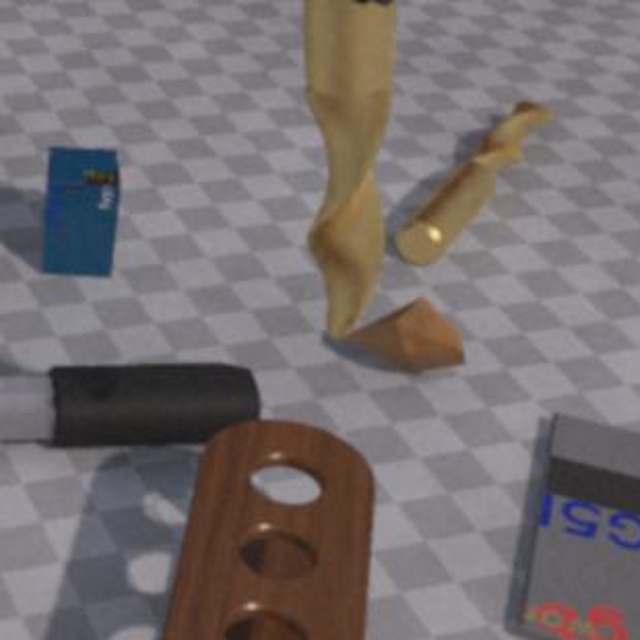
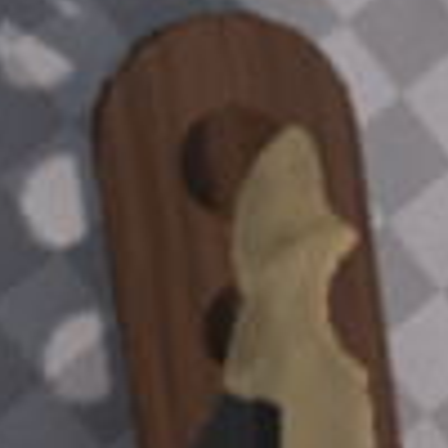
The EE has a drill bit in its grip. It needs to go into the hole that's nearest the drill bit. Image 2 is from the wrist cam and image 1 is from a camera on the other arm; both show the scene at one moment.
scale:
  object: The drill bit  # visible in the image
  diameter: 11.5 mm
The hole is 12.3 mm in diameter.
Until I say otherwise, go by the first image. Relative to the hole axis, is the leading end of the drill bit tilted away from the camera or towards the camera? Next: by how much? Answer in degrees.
Away, 18°
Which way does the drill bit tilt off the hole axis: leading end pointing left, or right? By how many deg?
Right, 7°
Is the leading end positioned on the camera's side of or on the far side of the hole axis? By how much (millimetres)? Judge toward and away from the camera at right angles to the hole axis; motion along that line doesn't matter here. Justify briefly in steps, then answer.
Leading end at (343, 311), hole at (287, 478)
Gap along the axis ≈ 35.0 mm
Pushed straight in, it lands at (305, 483)
Its miss has a component of 1.8 px towards the camera
Scale that way ≈ 3.64 px/mm
Offset = 1.8 / 3.64 = 0.5 mm
So: Camera's side, 0.5 mm
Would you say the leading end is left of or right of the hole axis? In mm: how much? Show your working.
Leading end at (343, 311), hole at (287, 478)
Gap along the axis ≈ 35.0 mm
Pushed straight in, it lands at (305, 483)
Its miss has a component of 18.4 px right
Scale that way ≈ 5.98 px/mm
Offset = 18.4 / 5.98 = 3.1 mm
So: Right, 3.1 mm
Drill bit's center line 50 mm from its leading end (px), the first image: (348, 61)
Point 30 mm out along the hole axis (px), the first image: (318, 332)
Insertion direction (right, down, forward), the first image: [-0.05, 0.78, 0.63]
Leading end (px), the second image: (294, 180)
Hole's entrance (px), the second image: (232, 162)
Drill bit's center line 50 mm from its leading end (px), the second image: (297, 421)
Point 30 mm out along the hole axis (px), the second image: (257, 175)
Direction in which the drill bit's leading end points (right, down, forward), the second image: [-0.05, -0.45, 0.89]
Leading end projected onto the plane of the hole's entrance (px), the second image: (259, 164)
